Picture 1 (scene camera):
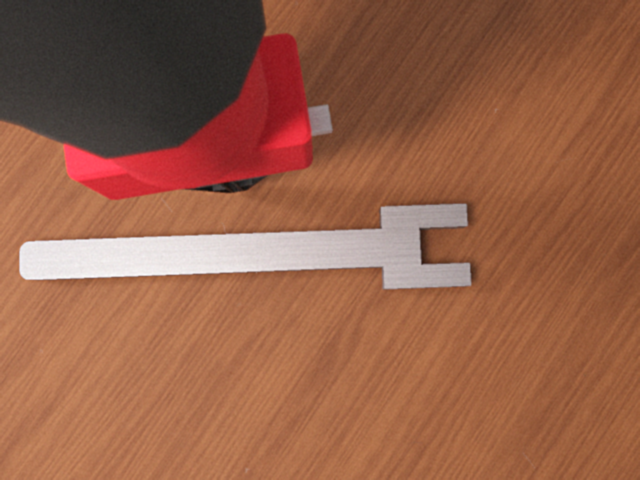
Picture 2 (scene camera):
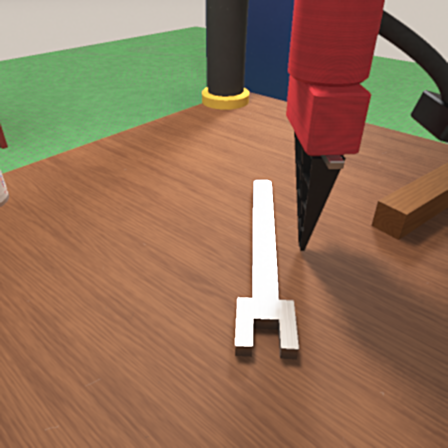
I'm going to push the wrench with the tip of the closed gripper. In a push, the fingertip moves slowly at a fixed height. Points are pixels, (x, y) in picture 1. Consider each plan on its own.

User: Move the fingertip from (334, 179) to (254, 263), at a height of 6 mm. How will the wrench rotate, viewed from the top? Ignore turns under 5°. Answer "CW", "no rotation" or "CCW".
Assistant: no rotation

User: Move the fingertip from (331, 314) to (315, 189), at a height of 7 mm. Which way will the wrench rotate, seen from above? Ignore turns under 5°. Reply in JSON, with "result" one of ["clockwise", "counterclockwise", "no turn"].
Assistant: {"result": "counterclockwise"}

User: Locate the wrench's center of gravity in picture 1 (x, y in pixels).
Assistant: (266, 252)

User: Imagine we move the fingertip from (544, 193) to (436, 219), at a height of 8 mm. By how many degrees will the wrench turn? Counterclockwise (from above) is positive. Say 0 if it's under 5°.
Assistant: 0

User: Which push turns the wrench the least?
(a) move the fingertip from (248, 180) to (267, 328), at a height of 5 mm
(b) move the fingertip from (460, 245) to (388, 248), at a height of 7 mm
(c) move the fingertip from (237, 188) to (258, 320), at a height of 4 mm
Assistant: (b)

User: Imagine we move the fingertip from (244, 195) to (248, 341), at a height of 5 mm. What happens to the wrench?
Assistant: It slides, and turns counterclockwise by about 25° (seen from above).

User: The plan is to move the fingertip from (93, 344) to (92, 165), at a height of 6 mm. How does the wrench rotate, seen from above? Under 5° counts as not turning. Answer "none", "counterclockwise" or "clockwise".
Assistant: clockwise

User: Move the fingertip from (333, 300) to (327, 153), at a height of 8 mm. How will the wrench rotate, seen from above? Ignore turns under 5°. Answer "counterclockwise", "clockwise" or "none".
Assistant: counterclockwise

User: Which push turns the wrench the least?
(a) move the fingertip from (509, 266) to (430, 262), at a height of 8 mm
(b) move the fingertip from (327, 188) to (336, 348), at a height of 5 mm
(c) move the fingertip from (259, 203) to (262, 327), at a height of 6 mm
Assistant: (a)
